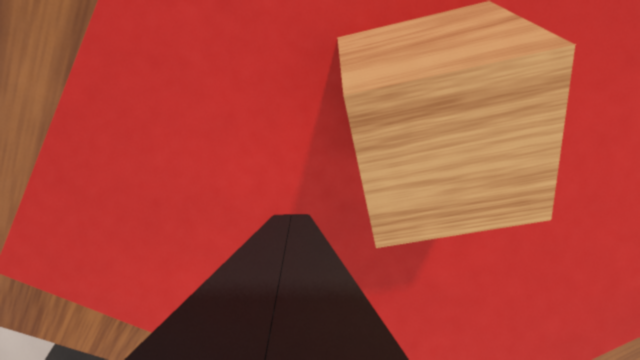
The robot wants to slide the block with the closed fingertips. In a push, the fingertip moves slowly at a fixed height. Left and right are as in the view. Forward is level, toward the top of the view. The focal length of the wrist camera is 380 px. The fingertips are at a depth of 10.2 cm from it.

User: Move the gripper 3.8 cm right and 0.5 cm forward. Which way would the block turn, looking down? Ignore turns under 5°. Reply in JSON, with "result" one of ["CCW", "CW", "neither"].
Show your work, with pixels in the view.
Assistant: The push goes from (292, 219) to (438, 204).
In the view, it goes mostly right.
The center of mass is at (434, 120). Projected to the push's height, it's at (452, 153).
The push's line passes below the center of mass.
Pushing right, below the center of mass, turns it counterclockwise.
Answer: {"result": "CCW"}

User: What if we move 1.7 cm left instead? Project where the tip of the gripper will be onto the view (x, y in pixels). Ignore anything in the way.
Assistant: (228, 221)

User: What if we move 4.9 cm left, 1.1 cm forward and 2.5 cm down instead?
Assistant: (137, 138)

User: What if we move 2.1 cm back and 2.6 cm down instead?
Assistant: (299, 217)

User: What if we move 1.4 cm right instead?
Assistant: (346, 219)

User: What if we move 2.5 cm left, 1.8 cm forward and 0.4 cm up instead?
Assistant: (181, 173)

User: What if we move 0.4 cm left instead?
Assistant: (275, 219)
